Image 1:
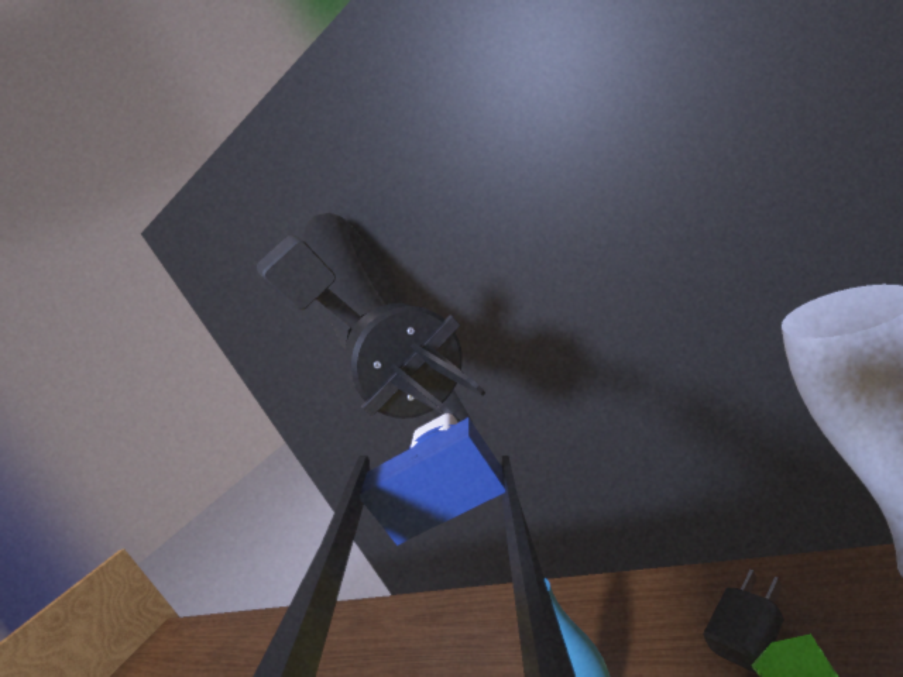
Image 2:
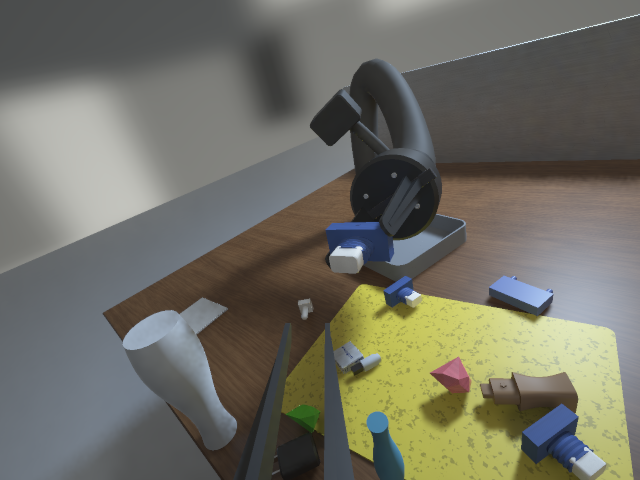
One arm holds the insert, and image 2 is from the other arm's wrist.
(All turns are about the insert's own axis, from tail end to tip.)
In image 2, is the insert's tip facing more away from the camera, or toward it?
Toward
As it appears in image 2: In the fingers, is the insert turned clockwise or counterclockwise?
Clockwise
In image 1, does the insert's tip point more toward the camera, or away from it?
Away
